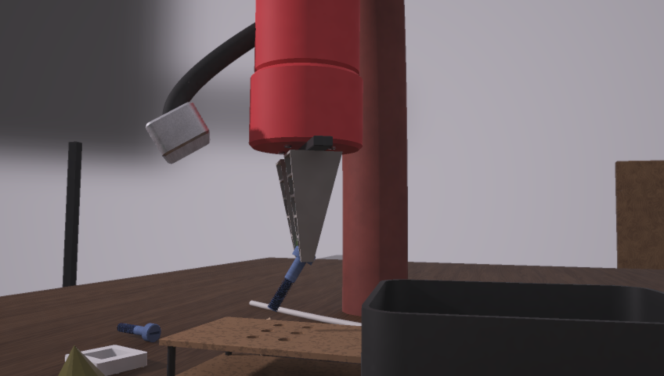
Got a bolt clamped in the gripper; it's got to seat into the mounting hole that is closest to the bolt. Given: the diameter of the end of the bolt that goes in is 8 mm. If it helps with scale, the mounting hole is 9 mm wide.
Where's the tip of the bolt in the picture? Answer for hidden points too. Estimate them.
[271, 309]
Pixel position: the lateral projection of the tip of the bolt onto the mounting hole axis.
[267, 309]
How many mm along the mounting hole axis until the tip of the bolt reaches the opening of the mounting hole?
13.9 mm
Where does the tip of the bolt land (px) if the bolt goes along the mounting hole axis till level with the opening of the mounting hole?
[271, 330]
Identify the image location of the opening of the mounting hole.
[267, 330]
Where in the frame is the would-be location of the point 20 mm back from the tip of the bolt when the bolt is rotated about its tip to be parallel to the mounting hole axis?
[272, 279]
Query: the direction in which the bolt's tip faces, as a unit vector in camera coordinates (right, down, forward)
[-0.51, 0.85, -0.15]
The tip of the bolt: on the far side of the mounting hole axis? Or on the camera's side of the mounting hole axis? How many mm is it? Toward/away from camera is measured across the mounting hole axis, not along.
Hard to tell from this view: probably between 3.0 mm to the camera's side and 12.0 mm to the far side. A closer look or another angle would help.
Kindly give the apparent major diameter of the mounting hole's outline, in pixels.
14
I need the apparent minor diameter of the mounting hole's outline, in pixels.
3
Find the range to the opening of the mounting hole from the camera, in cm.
37.6 cm
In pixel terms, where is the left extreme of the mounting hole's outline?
[260, 330]
